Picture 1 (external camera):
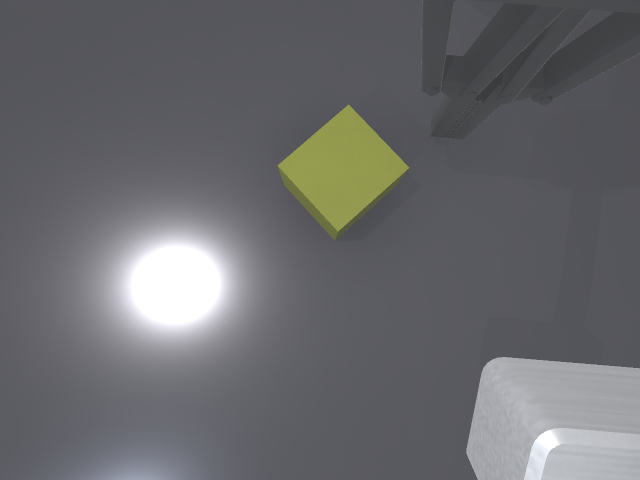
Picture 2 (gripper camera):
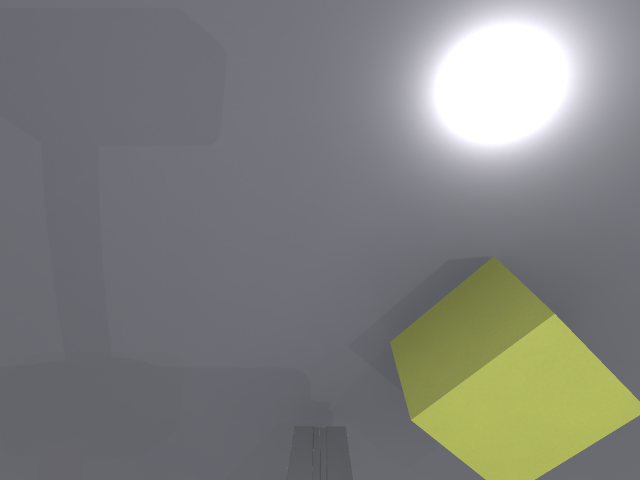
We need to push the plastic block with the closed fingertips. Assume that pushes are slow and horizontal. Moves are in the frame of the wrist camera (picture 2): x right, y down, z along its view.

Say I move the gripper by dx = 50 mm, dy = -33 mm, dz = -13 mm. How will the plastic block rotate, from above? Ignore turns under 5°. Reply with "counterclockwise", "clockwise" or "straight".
clockwise
